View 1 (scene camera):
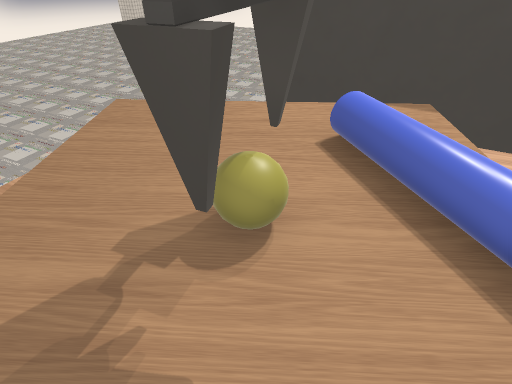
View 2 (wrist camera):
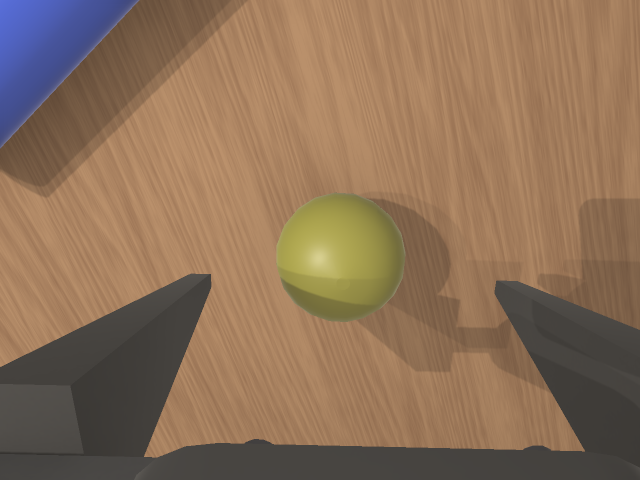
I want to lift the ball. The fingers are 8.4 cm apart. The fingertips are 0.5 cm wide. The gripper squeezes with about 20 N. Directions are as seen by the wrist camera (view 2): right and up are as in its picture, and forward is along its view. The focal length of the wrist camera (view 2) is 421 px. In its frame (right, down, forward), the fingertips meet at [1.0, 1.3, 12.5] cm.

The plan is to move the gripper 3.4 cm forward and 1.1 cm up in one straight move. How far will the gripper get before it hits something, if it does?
All the way

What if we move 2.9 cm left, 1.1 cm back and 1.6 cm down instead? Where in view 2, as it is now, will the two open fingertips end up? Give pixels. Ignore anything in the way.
[94, 343] and [405, 350]

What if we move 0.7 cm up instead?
[211, 257] and [495, 263]

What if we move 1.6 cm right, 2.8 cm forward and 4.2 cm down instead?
[275, 389] and [507, 394]

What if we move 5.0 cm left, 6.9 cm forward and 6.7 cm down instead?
[140, 411] and [322, 415]

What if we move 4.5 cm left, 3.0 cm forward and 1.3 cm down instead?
[110, 306] and [338, 312]

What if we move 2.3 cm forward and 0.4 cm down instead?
[228, 286] and [467, 292]
